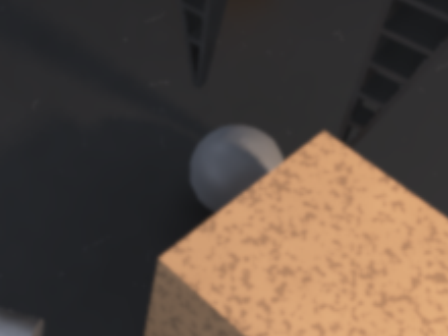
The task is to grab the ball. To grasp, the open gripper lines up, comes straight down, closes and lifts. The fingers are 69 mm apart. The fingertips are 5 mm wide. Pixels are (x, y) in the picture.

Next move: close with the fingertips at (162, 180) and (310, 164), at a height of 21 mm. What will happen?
It's held firmly, and lifts cleanly.
